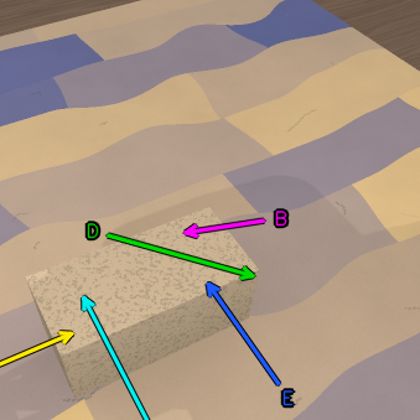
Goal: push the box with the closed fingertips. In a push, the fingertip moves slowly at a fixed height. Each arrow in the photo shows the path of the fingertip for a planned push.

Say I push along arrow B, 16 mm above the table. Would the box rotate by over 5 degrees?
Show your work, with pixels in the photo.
The push goes from [263, 220] to [186, 232].
In the photo, it goes mostly left.
The center of mass is at [144, 299]. Projected to the push's height, it's at [144, 294].
The push's line passes above the center of mass.
Pushing left, above the center of mass, turns it counterclockwise.
Answer: Yes
